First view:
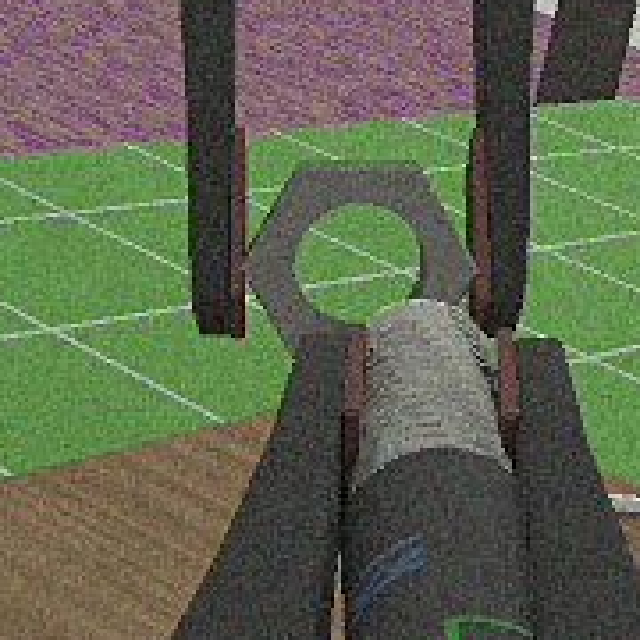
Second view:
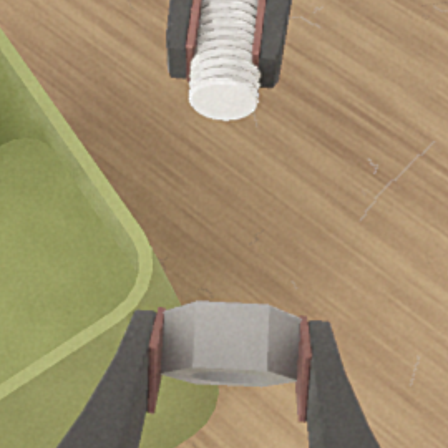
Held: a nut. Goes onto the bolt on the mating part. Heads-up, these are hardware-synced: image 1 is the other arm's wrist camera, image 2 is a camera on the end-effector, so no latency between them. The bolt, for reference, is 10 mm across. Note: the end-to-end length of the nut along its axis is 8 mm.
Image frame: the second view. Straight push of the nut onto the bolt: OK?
Not yet. Swing the nut's tail end 12° closer to the camera, pivoting on its leading end. Shift the nut 3.0 mm left and 3.5 mm closer to the camera. Then guide it straight on.
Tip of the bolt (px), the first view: (418, 366)
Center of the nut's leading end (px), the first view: (360, 270)
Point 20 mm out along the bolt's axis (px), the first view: (405, 270)
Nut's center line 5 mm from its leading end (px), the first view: (358, 263)
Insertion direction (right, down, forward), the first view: [0.05, 0.32, -0.95]
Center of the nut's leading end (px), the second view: (232, 314)
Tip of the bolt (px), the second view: (223, 102)
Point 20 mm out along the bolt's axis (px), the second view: (214, 229)
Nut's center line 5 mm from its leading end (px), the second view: (230, 351)
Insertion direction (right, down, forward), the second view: [0.05, -0.91, 0.40]
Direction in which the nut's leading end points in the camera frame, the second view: [0.05, -0.98, 0.20]
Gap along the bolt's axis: 30.7 mm
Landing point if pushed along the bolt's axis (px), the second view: (243, 117)
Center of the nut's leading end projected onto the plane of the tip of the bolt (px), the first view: (371, 416)
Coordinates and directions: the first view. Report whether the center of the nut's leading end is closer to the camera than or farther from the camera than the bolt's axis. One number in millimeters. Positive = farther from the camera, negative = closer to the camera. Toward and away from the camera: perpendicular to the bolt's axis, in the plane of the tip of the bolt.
+3.1
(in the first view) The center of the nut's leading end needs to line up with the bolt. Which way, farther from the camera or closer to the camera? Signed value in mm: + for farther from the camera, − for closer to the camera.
-3.1
